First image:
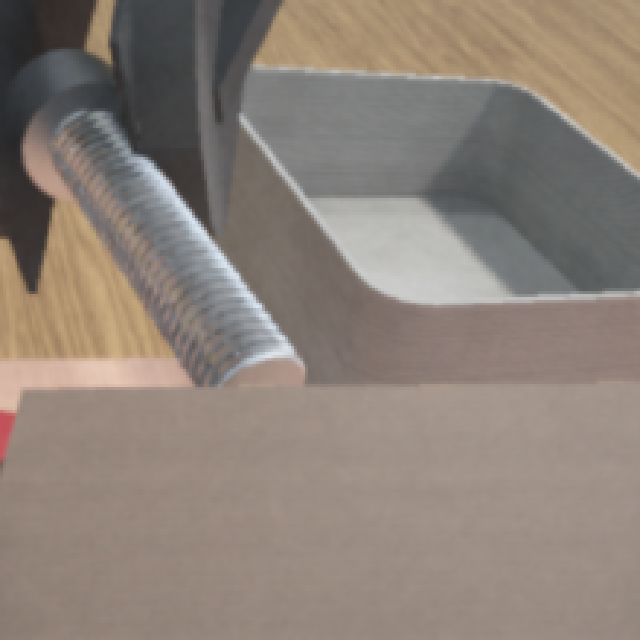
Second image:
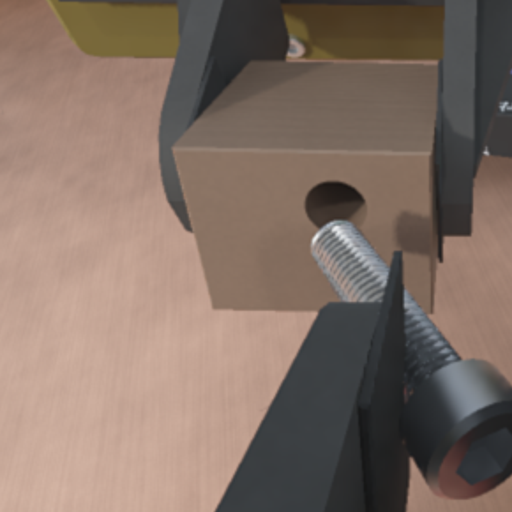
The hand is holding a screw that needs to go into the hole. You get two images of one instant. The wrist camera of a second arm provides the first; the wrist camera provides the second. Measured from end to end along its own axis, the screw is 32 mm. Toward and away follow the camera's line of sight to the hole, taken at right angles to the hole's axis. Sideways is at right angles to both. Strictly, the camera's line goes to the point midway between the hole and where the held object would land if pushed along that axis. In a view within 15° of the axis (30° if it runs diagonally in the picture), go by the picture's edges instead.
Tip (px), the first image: x=261, y=394
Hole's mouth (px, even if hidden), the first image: x=277, y=480
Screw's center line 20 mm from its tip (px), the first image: x=126, y=198
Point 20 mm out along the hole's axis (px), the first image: x=289, y=233
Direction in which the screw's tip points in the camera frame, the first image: [0.48, 0.67, -0.56]
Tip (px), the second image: x=336, y=243
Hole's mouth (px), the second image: x=336, y=208
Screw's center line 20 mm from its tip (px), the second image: x=414, y=353
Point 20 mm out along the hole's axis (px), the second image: x=297, y=320
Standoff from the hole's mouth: 7 mm
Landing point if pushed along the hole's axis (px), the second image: x=346, y=212
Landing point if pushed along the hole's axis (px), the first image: x=255, y=486

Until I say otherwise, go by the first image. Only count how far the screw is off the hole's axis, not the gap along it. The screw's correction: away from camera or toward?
Toward the camera.

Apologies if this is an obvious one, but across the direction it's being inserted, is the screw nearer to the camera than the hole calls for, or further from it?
further

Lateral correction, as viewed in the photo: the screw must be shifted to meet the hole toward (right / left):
Right

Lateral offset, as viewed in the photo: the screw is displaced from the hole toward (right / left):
Left

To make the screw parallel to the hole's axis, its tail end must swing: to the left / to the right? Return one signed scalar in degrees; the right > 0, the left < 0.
30

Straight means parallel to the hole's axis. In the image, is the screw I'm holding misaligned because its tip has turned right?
Yes
